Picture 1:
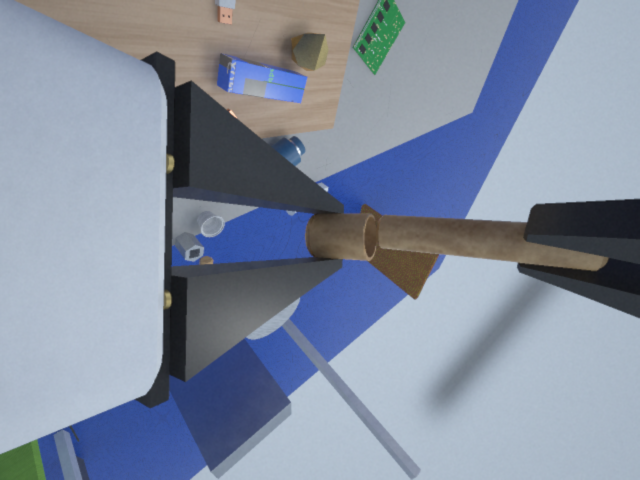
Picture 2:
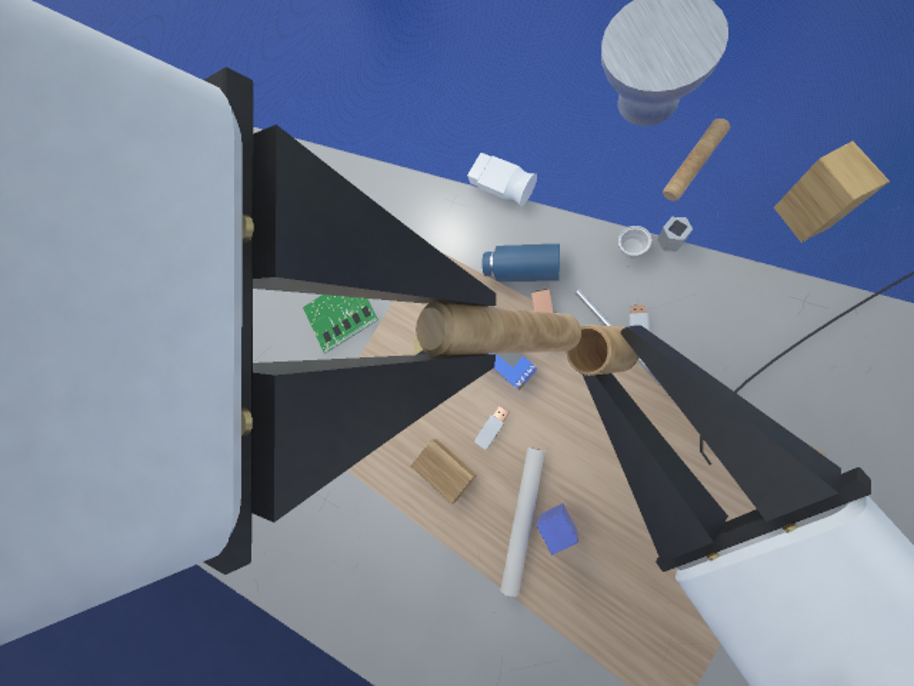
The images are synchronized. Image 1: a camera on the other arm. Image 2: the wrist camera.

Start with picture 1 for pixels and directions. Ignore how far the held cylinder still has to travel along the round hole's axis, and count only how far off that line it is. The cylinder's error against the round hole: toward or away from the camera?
Away
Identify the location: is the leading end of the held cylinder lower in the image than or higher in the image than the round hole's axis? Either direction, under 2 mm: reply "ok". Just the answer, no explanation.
Higher
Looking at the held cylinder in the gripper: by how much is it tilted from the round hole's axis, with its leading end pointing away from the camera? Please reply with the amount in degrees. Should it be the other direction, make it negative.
+2
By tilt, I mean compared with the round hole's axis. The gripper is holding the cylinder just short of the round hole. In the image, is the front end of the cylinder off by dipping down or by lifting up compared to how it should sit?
up
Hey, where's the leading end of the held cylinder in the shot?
[380, 231]
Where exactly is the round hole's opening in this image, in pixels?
[370, 237]
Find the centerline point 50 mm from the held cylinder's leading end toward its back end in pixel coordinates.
[484, 239]
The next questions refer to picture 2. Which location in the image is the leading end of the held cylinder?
[566, 332]
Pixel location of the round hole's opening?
[587, 350]
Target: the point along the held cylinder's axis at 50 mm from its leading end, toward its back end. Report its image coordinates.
[505, 330]
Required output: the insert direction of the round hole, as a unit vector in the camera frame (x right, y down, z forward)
[0.72, -0.01, 0.69]
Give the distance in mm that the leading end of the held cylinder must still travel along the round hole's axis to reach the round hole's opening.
1 mm
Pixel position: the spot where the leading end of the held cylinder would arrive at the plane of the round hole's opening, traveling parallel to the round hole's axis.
[567, 332]
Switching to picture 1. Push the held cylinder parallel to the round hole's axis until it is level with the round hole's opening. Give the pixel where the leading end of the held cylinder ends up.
[378, 231]
